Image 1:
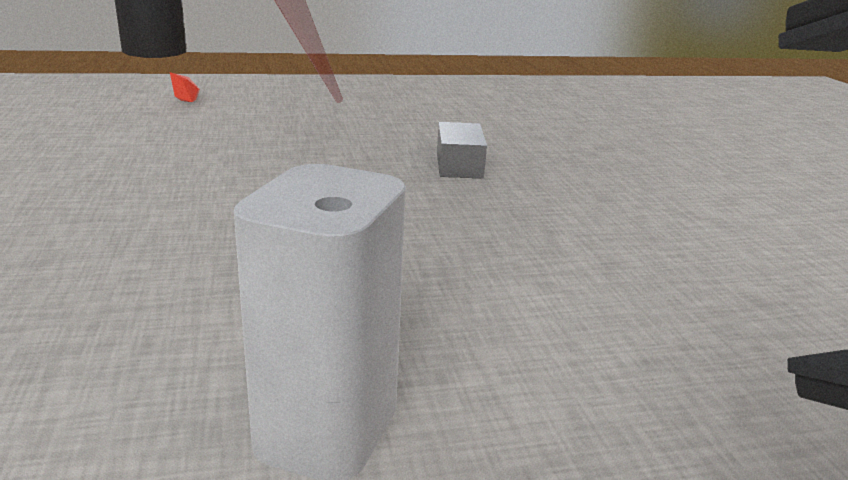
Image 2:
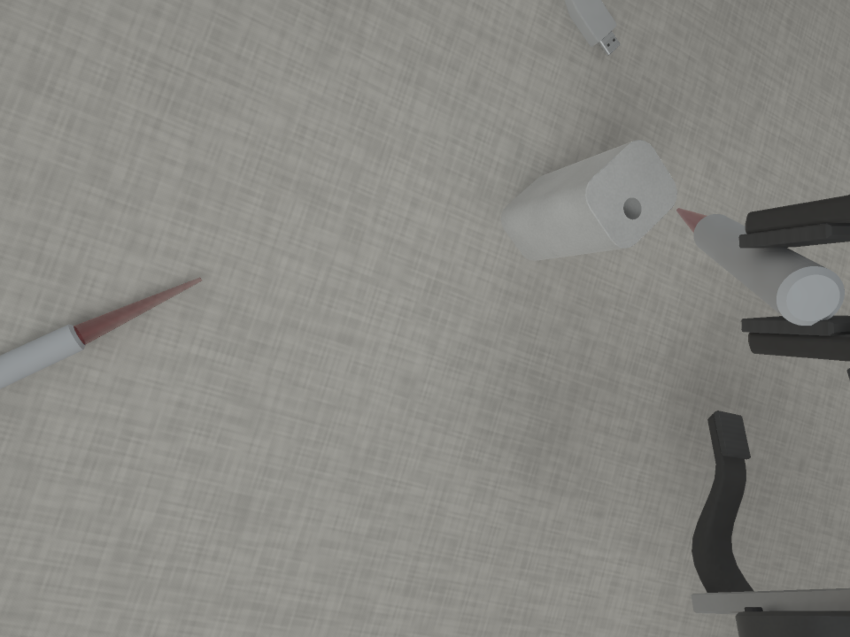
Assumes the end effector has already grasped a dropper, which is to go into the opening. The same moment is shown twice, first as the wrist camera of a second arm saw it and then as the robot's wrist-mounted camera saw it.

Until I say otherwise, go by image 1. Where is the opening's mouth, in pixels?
[333, 203]
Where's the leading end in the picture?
[339, 100]
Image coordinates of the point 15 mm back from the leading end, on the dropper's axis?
[306, 32]
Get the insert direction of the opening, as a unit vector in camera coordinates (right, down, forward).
[-0.06, 0.90, 0.44]
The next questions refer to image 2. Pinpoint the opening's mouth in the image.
[632, 208]
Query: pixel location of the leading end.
[678, 210]
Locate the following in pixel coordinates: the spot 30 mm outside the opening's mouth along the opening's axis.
[704, 192]
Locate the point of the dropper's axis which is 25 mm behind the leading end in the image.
[698, 223]
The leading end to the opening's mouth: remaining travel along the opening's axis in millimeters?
20.8 mm
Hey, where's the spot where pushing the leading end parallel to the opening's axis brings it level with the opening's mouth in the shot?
[631, 219]
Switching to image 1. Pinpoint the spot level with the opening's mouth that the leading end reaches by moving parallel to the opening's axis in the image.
[339, 211]
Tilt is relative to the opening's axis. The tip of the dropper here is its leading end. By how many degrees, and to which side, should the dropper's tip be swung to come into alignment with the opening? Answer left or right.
20 degrees, left
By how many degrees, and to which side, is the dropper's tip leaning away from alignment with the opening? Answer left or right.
20 degrees, right
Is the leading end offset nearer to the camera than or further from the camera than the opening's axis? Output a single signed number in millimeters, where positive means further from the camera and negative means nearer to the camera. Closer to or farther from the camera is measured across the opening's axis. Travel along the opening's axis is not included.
-3.5
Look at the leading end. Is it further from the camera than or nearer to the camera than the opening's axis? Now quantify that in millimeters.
3.5 mm nearer
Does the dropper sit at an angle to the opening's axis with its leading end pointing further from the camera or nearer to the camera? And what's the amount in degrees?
29° further
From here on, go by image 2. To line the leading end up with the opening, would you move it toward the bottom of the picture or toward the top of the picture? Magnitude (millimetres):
3.4 mm up
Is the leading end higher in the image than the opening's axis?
no
